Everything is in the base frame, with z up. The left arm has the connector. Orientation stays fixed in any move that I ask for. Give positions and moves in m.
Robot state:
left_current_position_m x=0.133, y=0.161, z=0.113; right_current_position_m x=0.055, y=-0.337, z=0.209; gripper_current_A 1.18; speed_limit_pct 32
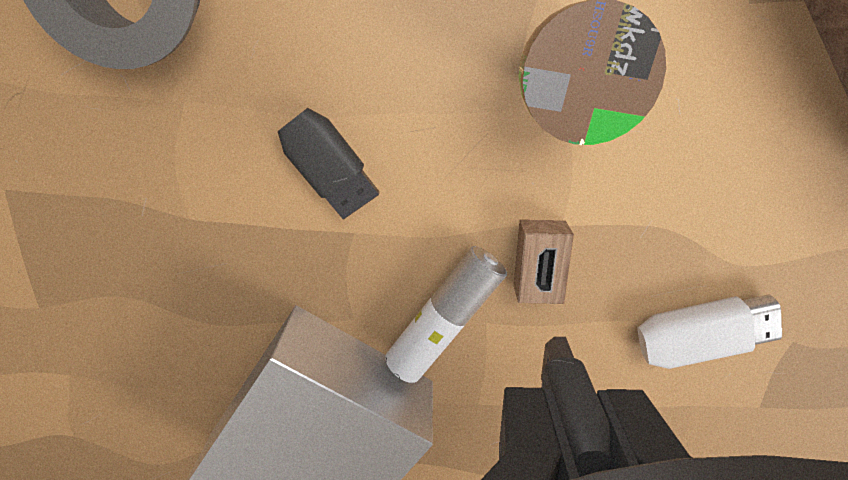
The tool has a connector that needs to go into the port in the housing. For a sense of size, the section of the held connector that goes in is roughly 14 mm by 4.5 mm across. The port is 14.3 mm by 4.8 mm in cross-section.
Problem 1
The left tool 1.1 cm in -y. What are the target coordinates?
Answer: x=0.133, y=0.150, z=0.113
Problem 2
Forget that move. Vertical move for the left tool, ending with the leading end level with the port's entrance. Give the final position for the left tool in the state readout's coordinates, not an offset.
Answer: x=0.133, y=0.161, z=0.070
